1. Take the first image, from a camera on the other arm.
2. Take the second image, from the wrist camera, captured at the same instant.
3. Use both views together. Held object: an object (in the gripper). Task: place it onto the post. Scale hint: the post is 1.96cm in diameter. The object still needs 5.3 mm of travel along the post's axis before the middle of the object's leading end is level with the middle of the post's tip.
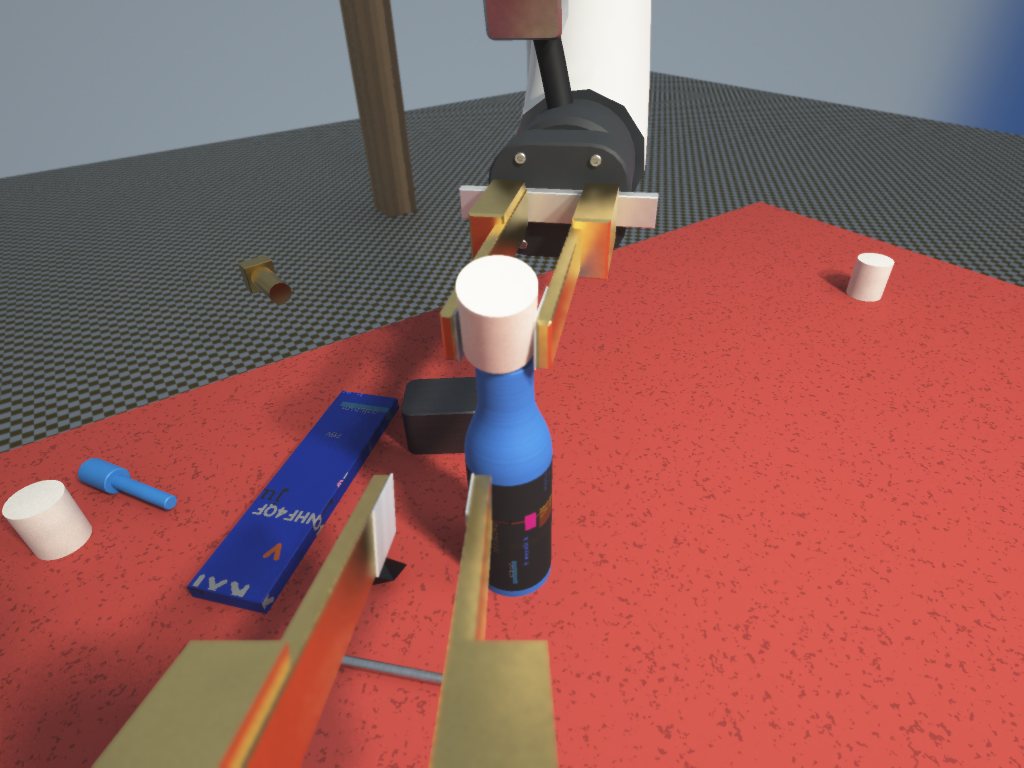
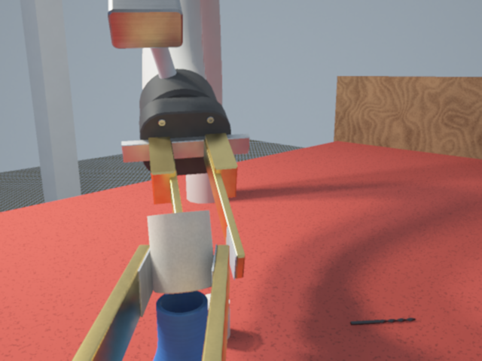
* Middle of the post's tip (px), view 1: [504, 357]
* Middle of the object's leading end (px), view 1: [499, 344]
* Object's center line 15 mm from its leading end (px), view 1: [498, 314]
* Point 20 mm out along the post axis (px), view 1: [501, 303]
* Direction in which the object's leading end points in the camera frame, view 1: [0.00, 0.55, 0.84]
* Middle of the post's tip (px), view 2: [182, 301]
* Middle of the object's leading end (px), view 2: [185, 287]
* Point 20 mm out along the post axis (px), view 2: [180, 252]
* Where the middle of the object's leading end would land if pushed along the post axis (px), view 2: [185, 300]
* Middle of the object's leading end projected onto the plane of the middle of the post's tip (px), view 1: [499, 358]

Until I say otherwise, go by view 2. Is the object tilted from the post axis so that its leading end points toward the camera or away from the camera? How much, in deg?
20 degrees toward

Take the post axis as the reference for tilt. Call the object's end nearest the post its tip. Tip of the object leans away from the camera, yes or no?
No

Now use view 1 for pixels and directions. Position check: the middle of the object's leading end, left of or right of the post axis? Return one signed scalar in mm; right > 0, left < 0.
-1
